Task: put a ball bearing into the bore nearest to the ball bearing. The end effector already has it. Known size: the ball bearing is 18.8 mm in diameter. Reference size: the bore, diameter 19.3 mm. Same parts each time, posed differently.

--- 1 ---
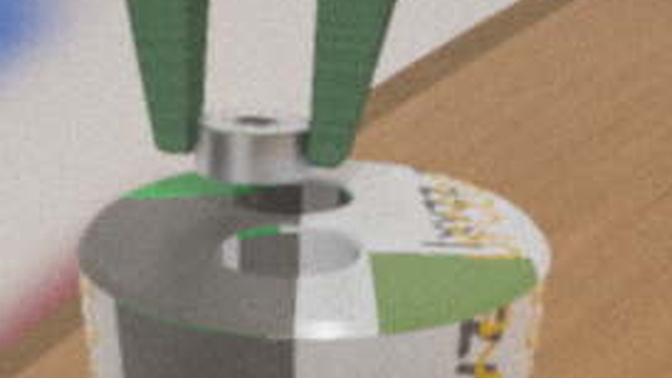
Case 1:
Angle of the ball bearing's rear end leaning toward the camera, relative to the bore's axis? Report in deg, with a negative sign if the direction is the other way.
-2

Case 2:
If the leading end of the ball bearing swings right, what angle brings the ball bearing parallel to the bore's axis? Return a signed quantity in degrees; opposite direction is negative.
3

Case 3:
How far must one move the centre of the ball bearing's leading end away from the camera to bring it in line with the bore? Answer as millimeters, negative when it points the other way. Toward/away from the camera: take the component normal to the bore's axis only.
1.1

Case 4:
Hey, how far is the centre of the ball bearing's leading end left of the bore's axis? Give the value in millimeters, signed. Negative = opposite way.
6.2

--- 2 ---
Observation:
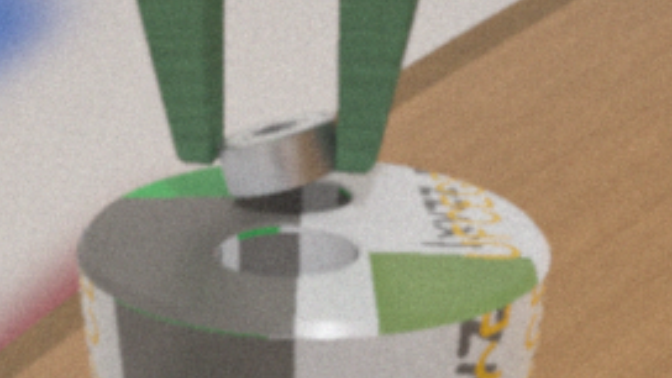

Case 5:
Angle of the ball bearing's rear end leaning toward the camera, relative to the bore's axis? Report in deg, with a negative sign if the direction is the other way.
-4

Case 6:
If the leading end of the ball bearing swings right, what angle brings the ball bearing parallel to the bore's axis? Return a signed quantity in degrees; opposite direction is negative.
-15

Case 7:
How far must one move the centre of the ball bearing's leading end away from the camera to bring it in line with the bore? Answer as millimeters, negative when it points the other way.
3.6

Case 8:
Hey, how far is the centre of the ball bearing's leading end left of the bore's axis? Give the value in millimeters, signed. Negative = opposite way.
0.8

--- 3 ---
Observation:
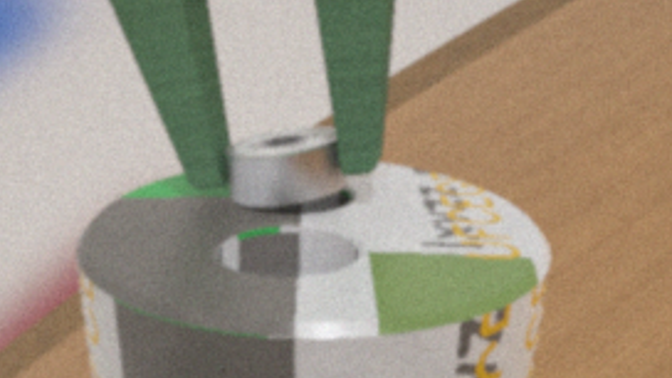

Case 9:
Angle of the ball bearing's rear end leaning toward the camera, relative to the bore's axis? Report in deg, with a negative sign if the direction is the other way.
-2

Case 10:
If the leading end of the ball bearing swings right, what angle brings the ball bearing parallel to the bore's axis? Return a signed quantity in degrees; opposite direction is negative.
-9

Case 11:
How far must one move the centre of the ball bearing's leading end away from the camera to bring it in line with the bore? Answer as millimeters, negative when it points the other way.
1.8

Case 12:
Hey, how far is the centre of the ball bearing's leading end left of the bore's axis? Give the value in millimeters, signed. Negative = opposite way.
0.3

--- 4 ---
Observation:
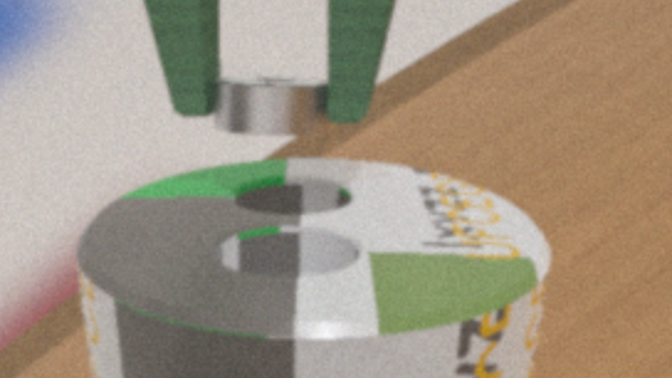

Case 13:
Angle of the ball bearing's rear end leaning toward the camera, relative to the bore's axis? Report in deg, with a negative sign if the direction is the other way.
-6

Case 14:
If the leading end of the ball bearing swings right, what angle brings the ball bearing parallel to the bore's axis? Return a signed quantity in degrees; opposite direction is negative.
2

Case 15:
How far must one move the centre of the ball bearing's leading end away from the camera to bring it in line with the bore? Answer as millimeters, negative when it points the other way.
-0.8

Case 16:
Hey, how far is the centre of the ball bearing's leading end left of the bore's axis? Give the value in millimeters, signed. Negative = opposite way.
3.1
